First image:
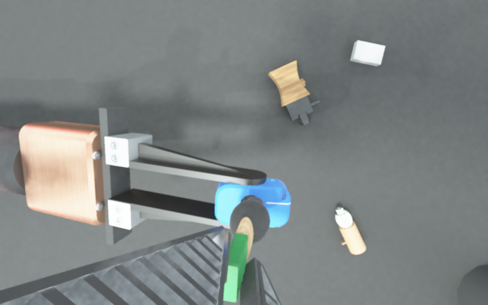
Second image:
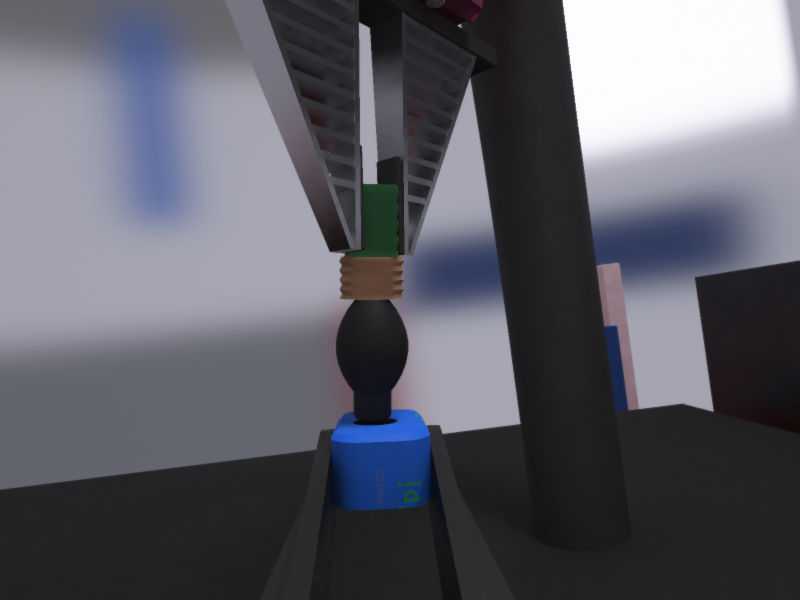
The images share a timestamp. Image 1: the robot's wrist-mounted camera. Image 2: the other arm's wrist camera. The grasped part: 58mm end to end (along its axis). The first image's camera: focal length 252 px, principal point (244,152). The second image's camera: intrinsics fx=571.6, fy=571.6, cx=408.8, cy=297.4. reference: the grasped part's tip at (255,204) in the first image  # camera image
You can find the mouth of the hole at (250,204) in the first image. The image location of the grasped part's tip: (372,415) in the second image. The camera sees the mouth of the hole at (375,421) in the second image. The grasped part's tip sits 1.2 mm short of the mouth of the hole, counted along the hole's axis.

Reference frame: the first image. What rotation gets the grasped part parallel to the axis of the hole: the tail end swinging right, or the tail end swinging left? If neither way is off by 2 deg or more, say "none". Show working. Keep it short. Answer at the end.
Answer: Tip at (255,204)
50 mm back along its center line: (235,265)
If it were straight, that would be at (260,265)
The difference has a component of 25.7 px left
At about 3.0 px/mm, that's 25.7 / 3.0 = 8.6 mm
Its tail end leans asin(8.6 / 50) = 10° that way, so its tip points right
=> right
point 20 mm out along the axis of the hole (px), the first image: (251,222)
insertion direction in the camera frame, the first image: [0.01, -0.20, 0.98]
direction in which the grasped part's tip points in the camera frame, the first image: [0.18, -0.21, 0.96]
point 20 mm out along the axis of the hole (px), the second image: (373,342)
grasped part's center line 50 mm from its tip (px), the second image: (371,219)
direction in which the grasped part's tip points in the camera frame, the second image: [0.00, 0.99, 0.12]
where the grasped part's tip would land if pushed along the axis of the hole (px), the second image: (372,420)
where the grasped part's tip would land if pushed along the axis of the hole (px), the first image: (255,203)
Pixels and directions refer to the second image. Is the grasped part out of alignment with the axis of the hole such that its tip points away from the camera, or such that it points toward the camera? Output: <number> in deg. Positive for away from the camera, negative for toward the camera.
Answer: 10
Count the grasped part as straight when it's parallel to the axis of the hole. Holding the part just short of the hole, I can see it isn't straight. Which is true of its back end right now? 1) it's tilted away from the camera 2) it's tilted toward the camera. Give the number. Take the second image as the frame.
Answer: 2
